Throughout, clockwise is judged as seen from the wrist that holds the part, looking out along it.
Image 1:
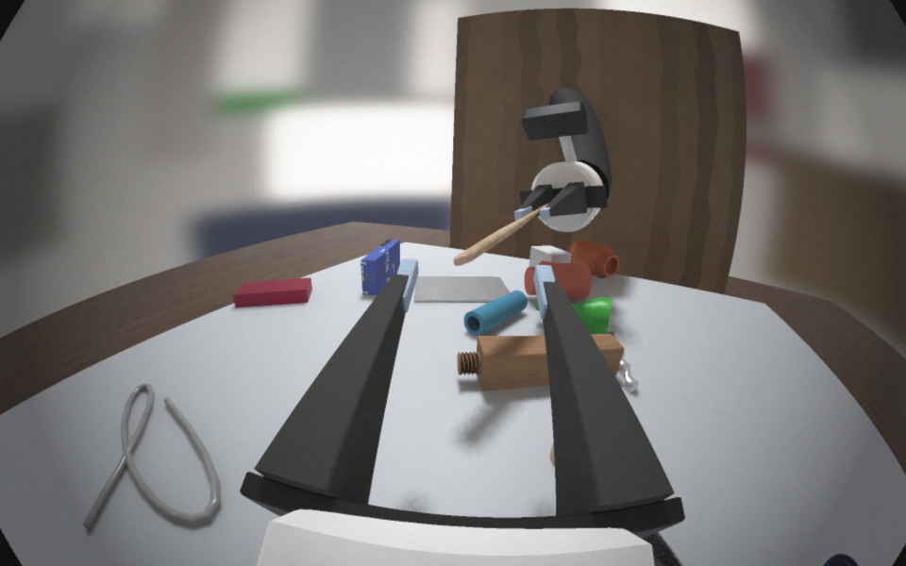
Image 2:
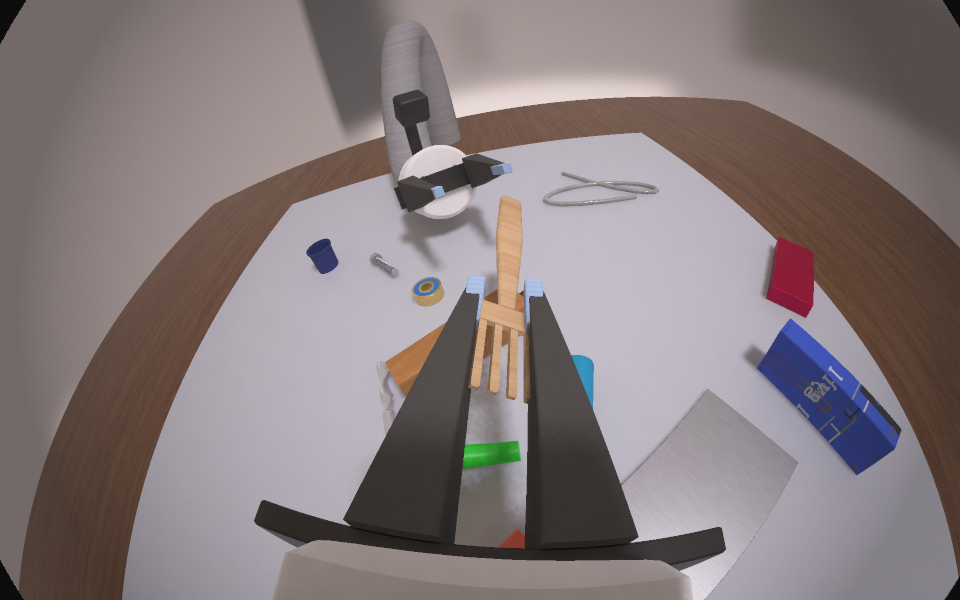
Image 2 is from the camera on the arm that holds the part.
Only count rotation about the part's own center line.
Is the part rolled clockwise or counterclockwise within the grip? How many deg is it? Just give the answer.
Clockwise, 19°
